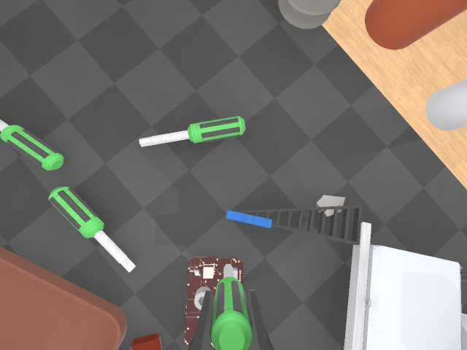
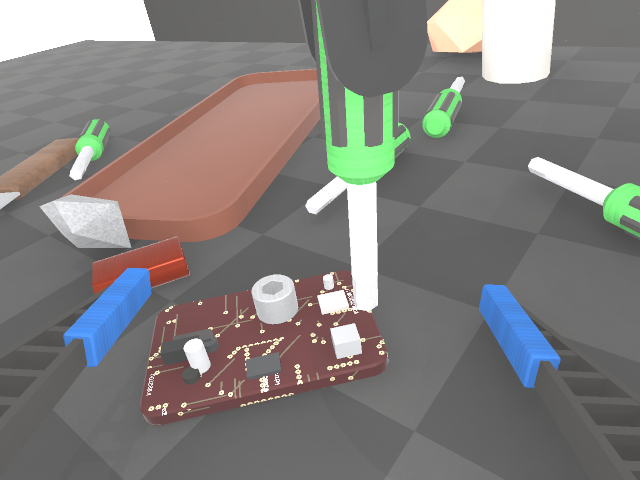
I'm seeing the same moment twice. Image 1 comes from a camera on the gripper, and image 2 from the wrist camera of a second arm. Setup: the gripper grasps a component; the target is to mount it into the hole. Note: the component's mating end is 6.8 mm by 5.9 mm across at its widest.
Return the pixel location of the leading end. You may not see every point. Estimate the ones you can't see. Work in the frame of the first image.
(228, 267)

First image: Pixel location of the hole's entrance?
(203, 301)

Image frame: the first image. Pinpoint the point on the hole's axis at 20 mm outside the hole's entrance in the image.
(200, 317)

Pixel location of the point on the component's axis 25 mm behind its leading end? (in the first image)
(228, 280)

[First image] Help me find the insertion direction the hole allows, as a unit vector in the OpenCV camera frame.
[-0.05, 0.06, 1.00]

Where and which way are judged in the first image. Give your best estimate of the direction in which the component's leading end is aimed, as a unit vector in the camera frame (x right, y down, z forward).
[-0.03, 0.11, 0.99]

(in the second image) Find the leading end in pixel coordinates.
(365, 304)

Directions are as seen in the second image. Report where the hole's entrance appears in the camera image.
(272, 287)

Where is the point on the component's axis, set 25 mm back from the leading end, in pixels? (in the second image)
(362, 225)

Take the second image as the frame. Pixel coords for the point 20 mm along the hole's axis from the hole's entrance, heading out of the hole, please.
(259, 231)

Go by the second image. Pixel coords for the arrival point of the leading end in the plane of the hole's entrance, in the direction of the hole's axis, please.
(366, 307)

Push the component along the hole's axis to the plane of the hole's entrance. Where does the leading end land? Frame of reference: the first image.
(228, 267)

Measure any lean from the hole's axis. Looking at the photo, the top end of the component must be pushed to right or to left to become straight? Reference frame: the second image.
left

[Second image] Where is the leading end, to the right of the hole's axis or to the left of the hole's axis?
Right

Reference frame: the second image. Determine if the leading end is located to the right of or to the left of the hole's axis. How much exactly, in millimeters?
26 mm right

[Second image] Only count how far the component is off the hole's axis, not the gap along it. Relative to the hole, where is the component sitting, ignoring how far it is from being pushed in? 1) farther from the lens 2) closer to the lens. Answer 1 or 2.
2

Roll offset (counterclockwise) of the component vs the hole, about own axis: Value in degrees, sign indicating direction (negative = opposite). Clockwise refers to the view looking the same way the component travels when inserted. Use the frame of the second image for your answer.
2.4

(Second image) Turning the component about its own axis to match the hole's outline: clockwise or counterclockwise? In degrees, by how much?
2.4° clockwise

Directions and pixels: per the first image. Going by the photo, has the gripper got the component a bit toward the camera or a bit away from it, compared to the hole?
A bit toward the camera, 25 mm.

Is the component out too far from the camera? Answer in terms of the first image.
No
